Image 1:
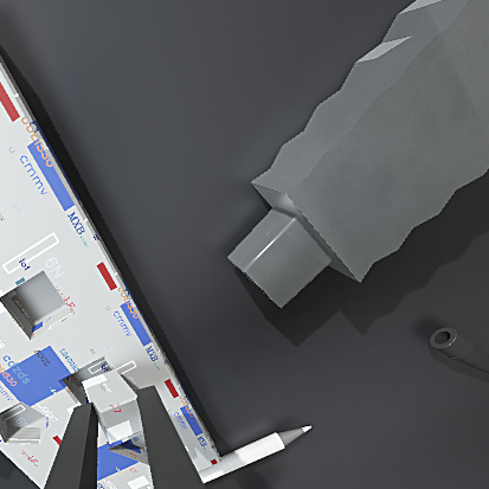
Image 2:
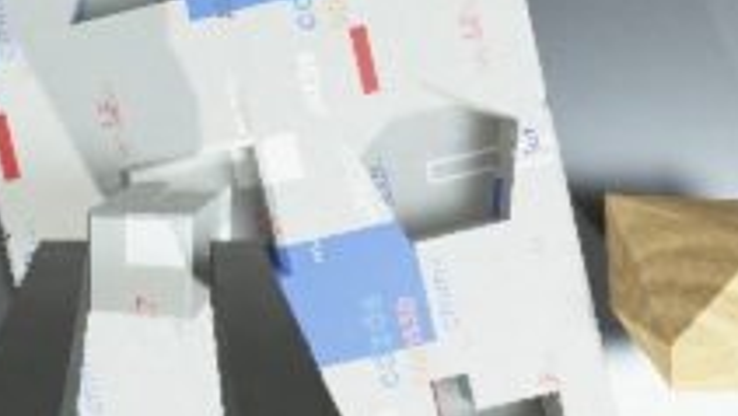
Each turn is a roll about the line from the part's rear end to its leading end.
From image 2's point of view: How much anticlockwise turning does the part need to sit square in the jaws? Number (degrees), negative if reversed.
+1
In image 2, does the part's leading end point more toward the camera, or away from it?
away
